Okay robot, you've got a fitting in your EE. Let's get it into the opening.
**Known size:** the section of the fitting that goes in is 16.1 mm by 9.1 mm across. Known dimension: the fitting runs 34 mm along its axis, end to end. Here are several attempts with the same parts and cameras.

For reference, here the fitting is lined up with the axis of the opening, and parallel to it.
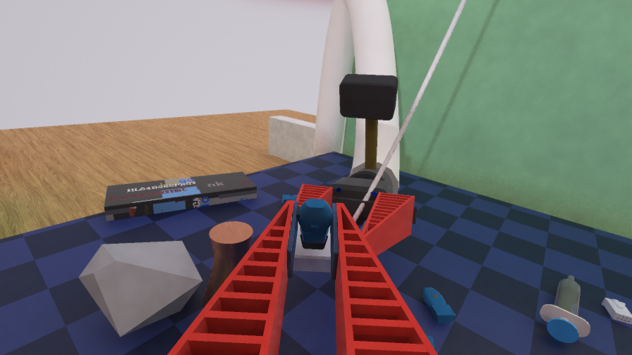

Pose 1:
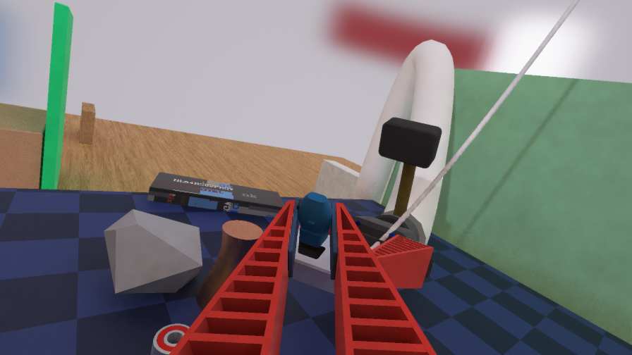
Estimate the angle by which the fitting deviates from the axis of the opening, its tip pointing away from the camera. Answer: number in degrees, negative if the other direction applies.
0

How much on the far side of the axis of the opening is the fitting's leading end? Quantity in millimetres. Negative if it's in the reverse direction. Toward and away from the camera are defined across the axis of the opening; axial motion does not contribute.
0

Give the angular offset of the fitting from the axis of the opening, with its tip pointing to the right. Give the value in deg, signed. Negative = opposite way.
0

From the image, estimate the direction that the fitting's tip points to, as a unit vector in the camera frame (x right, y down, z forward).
[-0.09, 0.71, 0.70]

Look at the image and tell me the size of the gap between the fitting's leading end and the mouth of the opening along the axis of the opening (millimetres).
11 mm

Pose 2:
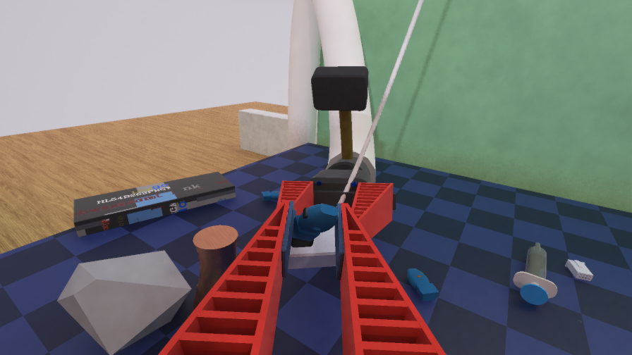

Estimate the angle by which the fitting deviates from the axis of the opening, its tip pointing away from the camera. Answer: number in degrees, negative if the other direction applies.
+6

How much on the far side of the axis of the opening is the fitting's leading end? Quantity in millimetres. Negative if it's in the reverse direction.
0

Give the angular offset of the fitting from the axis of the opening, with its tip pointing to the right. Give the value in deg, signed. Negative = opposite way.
-22

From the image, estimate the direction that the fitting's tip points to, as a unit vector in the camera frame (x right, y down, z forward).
[-0.42, 0.45, 0.79]

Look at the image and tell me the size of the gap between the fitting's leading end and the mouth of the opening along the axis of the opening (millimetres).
10 mm

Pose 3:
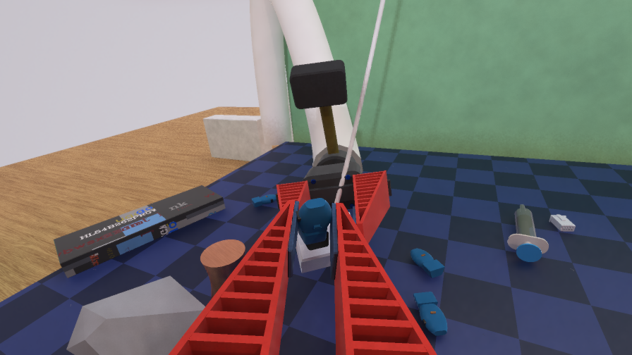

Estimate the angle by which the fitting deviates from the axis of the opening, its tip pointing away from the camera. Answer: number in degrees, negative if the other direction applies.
-2

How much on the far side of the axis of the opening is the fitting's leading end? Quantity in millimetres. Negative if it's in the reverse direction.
-1

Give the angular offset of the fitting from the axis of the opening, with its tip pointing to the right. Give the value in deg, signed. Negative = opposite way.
0

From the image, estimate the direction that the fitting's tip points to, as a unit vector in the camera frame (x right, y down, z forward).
[-0.03, 0.61, 0.80]

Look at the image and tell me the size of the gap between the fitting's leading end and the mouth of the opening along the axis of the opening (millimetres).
11 mm

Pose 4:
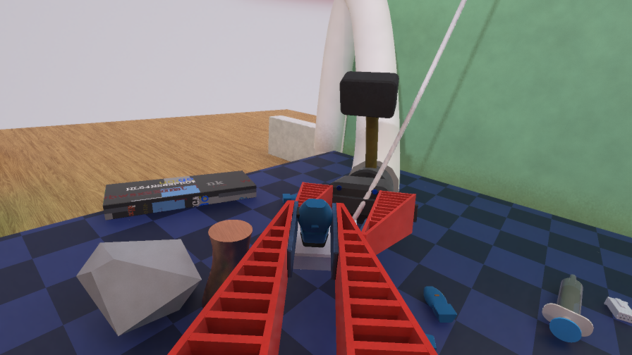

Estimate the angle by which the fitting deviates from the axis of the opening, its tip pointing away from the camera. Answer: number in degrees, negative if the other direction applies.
0

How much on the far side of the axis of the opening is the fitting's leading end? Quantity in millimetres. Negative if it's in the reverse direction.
0

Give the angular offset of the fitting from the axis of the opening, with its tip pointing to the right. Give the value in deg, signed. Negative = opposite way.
0

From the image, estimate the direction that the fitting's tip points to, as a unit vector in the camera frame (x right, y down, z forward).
[-0.03, 0.61, 0.80]

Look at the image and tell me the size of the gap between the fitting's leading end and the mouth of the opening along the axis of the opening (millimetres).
5 mm

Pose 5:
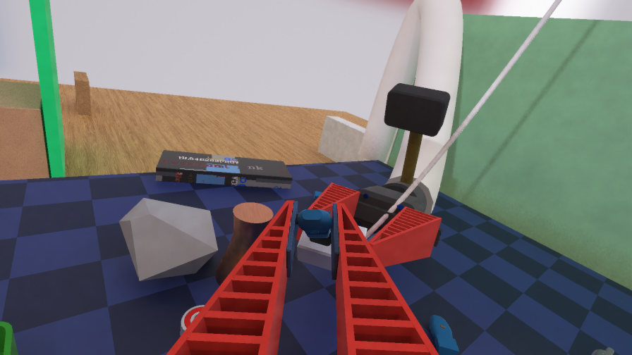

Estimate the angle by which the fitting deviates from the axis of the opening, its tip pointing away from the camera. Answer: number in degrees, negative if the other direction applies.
+16

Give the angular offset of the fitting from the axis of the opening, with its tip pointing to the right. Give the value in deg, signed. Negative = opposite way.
+6

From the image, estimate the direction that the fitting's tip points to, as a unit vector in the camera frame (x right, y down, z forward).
[0.09, 0.38, 0.92]

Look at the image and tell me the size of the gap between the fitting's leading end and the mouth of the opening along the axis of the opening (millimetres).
8 mm

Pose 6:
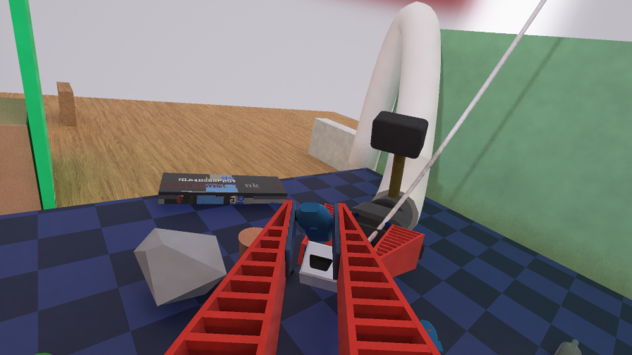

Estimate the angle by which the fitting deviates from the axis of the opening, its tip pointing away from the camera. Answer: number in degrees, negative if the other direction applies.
+6

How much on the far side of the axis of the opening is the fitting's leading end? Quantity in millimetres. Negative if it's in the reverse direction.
-1

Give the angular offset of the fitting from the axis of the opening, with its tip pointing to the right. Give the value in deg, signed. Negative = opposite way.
+10

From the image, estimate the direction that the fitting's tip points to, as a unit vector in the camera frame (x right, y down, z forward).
[0.15, 0.53, 0.84]

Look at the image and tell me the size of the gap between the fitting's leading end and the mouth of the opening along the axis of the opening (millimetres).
46 mm

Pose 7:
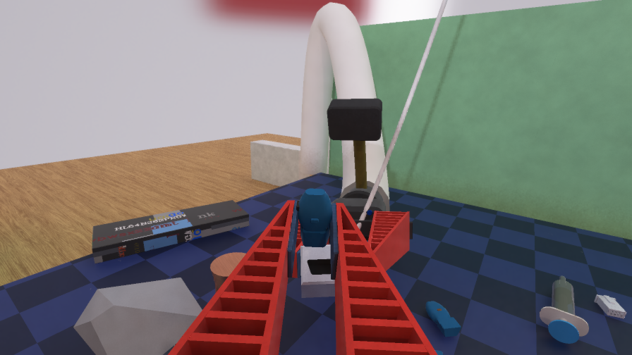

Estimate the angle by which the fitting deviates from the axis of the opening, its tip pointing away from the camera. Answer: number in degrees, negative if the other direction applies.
-13

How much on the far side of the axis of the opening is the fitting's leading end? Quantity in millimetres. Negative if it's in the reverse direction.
+5

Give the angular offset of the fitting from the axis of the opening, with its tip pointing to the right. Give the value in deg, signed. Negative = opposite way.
+2

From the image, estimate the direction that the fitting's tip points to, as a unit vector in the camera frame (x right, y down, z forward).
[-0.01, 0.81, 0.59]

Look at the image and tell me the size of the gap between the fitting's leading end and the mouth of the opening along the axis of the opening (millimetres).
20 mm
